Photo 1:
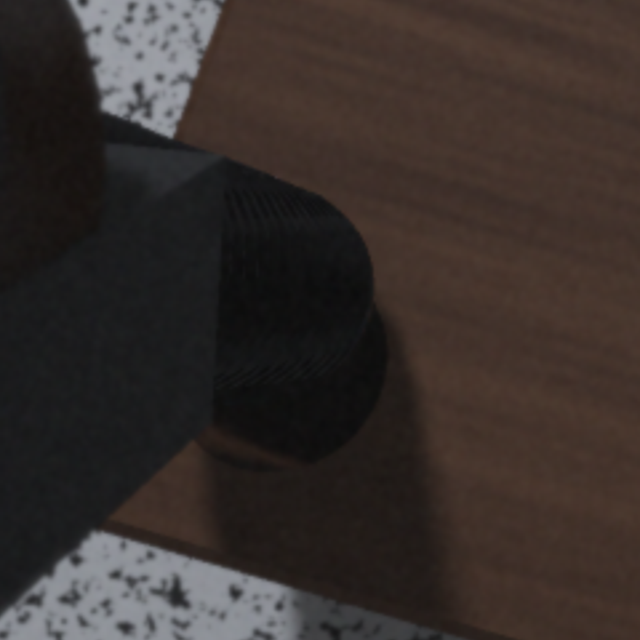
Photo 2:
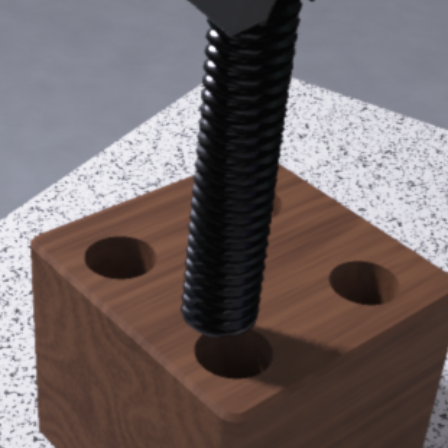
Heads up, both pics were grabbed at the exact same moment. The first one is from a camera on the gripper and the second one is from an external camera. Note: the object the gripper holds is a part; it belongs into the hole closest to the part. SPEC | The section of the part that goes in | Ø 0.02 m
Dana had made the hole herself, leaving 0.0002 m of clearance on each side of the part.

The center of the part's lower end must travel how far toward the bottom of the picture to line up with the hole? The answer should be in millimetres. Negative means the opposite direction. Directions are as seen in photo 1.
+5.9
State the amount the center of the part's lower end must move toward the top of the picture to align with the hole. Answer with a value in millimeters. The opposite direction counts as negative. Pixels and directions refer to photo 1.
-5.9
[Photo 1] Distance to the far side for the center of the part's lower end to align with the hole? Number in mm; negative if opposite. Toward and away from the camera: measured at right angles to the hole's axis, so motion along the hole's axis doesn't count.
+0.3
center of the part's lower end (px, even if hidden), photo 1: (266, 292)
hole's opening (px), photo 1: (276, 360)
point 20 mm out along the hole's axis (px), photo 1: (208, 355)
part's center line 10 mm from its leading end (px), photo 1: (236, 287)
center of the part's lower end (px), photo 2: (219, 315)
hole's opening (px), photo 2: (233, 351)
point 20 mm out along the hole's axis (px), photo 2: (240, 290)
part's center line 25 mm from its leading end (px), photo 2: (228, 233)
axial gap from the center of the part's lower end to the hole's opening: 8.4 mm
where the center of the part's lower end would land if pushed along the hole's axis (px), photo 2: (217, 340)
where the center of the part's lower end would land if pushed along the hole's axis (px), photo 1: (292, 297)
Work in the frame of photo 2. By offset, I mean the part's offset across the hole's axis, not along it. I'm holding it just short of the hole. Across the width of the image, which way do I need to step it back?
To the right.
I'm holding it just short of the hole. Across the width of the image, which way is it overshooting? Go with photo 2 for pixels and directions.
To the left.
